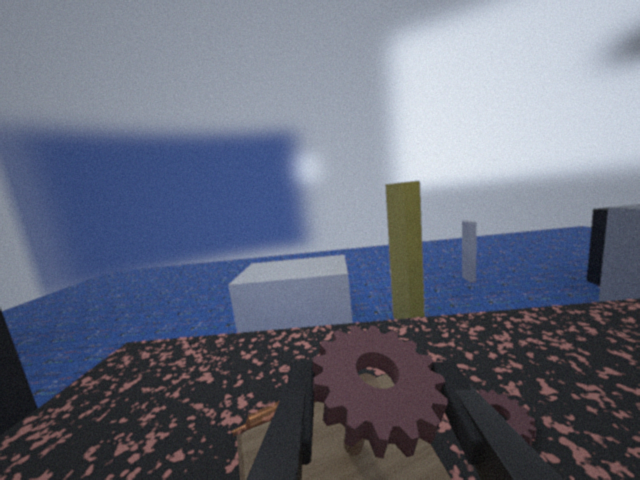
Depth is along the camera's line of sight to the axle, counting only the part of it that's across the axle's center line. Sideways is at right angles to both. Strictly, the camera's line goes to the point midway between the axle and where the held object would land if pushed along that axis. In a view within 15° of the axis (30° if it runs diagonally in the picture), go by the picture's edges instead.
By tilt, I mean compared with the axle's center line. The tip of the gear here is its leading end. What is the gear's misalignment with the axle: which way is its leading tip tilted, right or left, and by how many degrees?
Right, 3.2 degrees

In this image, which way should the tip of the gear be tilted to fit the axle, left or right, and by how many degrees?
Left, 3.2 degrees

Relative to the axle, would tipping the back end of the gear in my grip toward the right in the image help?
Yes

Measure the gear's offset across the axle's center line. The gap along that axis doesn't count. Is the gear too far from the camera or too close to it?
Too close to the camera, by 13 mm.

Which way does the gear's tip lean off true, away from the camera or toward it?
Toward

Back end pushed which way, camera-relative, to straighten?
Toward the camera.
